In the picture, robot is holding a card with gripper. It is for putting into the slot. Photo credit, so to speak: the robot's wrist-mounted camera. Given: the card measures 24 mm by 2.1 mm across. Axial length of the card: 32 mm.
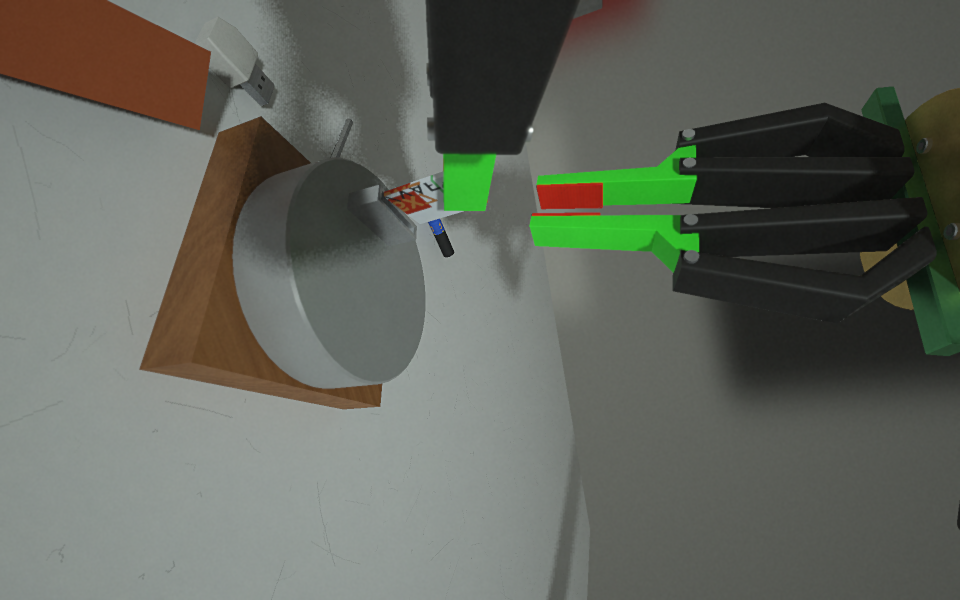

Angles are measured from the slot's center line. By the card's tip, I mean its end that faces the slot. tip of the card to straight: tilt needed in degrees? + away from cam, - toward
-4°

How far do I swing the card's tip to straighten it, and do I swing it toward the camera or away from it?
4°, toward the camera

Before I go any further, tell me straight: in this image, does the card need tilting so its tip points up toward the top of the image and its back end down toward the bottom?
Yes

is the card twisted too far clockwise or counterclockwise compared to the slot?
counterclockwise

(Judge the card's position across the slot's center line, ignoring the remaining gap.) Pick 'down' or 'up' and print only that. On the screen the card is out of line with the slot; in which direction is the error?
up

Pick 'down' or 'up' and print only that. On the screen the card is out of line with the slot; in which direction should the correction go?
down

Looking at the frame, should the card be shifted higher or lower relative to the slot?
Lower
